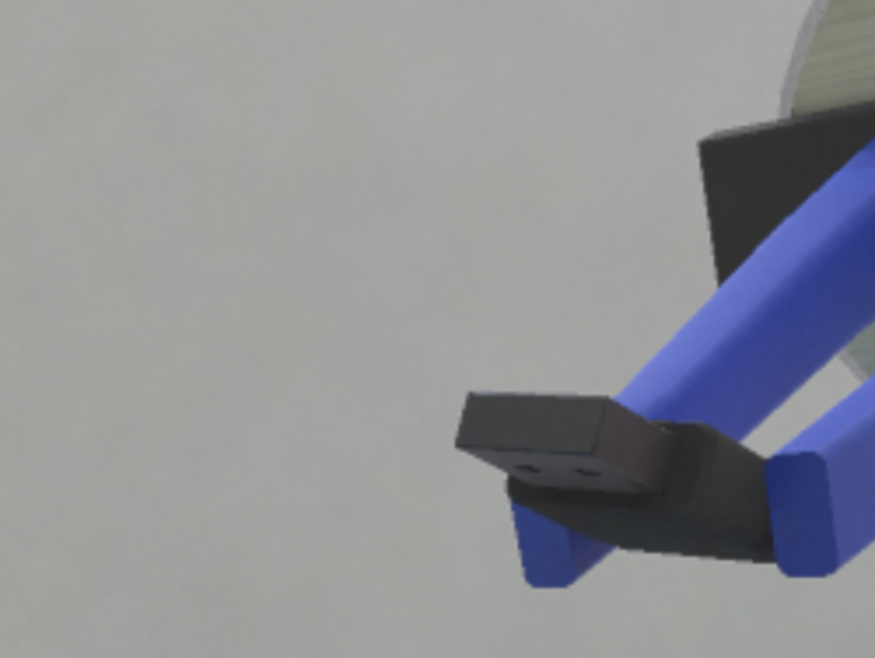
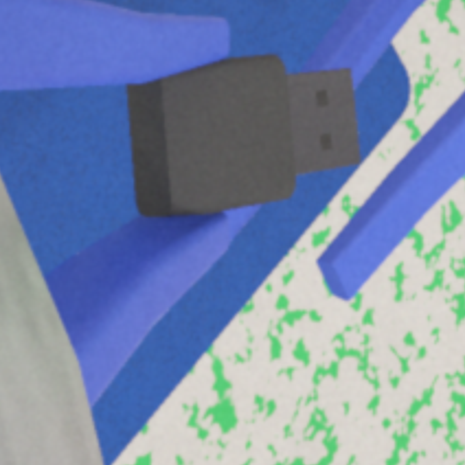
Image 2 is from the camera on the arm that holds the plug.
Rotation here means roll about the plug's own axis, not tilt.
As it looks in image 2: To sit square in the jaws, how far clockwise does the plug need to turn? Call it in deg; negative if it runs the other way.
8

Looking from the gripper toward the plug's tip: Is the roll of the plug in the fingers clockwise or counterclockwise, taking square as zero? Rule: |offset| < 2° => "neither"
Counterclockwise

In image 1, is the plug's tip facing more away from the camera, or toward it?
Toward

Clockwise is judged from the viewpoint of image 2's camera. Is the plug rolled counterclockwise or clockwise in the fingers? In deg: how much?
Counterclockwise, 8°

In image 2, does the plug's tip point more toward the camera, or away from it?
Away
